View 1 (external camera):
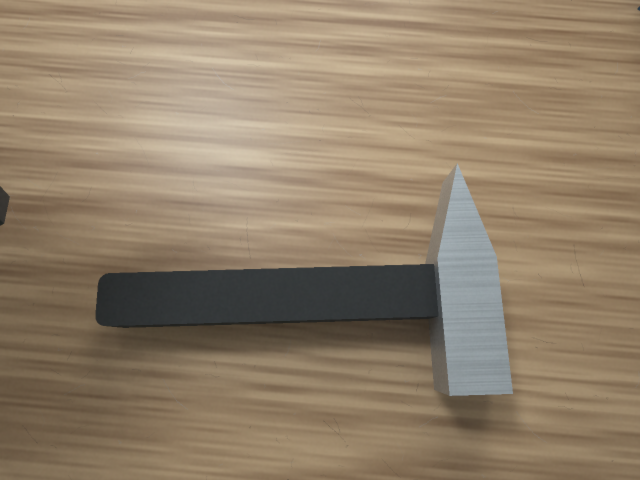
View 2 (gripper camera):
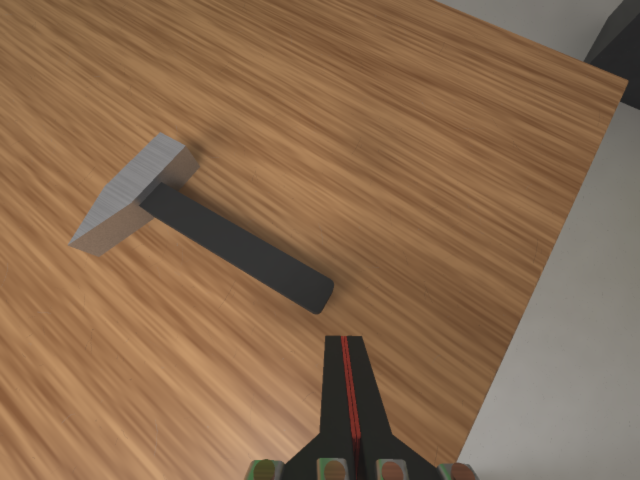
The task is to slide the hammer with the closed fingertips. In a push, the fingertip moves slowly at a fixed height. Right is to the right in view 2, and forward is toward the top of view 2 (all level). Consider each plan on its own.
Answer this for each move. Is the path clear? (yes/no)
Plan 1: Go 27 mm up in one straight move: yes
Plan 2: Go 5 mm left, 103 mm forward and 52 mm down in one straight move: yes
